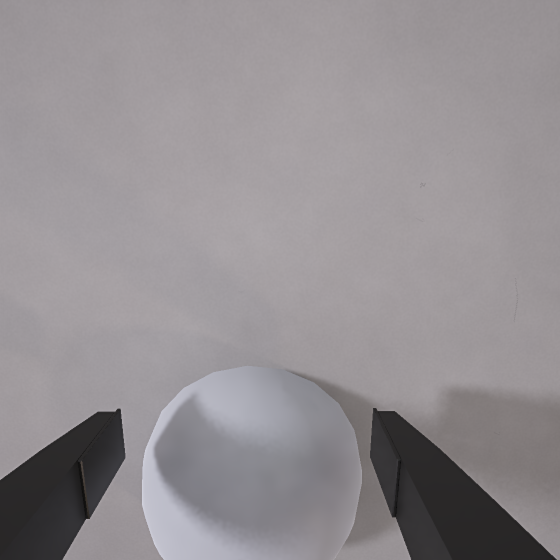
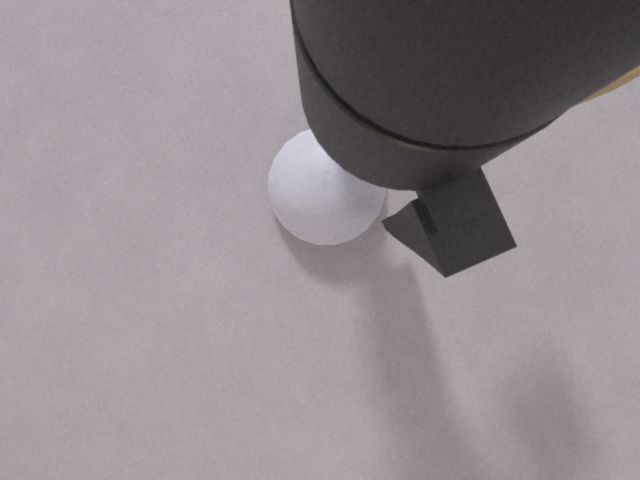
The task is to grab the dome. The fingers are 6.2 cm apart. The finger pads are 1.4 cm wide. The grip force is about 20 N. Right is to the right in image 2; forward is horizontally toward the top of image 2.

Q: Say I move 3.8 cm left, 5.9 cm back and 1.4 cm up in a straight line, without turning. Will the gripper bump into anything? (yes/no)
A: yes
